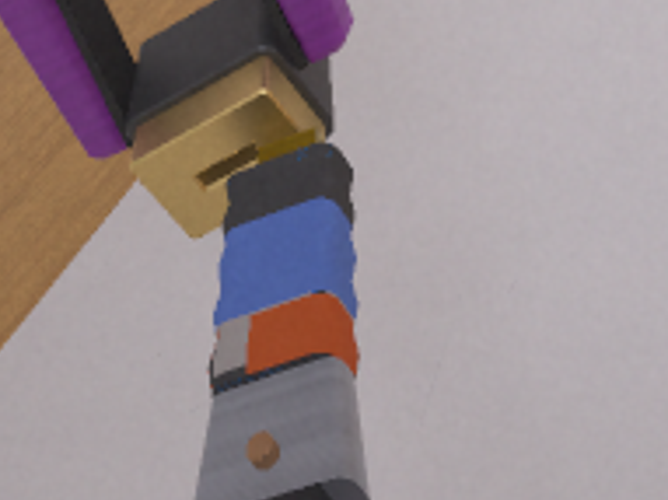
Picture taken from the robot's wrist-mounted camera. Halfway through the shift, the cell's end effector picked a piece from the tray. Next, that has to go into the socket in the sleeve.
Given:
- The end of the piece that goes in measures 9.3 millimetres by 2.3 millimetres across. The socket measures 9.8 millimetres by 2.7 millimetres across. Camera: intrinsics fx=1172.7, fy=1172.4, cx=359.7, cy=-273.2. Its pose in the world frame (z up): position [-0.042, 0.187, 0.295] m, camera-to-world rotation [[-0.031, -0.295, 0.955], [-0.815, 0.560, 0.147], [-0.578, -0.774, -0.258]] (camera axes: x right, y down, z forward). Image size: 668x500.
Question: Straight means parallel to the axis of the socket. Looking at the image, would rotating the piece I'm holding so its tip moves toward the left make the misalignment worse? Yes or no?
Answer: No
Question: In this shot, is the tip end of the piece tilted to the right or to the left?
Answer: It's tilted to the right.
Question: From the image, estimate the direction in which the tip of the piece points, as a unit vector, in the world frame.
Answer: [0.99, -0.08, 0.12]
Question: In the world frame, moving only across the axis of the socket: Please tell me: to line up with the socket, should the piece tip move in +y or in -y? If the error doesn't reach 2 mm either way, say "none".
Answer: +y
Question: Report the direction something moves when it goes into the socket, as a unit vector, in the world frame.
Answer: [1.00, 0.00, 0.07]
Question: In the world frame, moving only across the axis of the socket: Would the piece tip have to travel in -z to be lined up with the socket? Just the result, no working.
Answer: No
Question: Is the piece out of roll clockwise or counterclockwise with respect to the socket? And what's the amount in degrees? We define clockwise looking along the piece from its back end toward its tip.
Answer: Clockwise, 7 degrees
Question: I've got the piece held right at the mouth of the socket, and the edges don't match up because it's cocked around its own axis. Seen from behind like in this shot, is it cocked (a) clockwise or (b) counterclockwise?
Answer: a
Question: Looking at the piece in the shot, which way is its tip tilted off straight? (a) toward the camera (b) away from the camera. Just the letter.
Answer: a
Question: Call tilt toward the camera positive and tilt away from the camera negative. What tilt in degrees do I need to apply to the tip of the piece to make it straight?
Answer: -5°
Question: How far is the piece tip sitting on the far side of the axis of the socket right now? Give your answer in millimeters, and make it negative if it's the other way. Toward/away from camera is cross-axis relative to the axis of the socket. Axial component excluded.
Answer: -4.9
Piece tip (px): (291, 141)
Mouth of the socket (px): (228, 167)
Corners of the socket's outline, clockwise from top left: (195, 177), (252, 145), (262, 158), (205, 189)
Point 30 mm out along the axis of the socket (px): (220, 342)
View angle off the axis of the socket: 41 degrees
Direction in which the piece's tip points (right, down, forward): [-0.03, -0.43, 0.90]
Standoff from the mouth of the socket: 0.5 mm
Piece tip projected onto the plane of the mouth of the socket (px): (291, 139)
